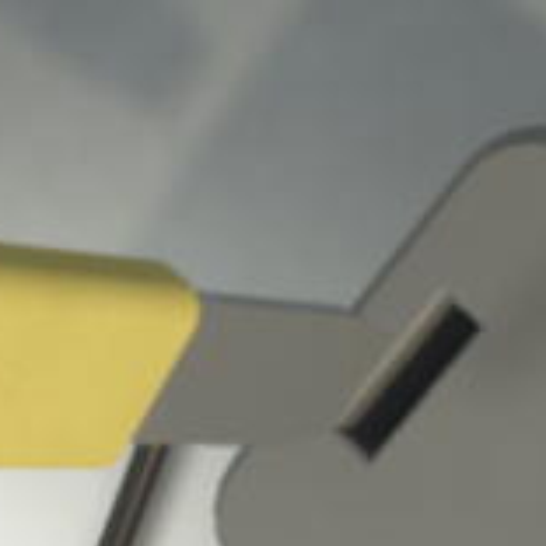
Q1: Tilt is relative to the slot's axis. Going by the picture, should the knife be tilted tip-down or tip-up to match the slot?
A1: tip-up

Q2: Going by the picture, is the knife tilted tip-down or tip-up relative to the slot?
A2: tip-down

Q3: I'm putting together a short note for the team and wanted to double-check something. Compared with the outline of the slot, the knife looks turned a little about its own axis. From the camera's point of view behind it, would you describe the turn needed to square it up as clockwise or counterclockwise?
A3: Clockwise

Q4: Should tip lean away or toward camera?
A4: away

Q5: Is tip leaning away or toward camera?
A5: toward
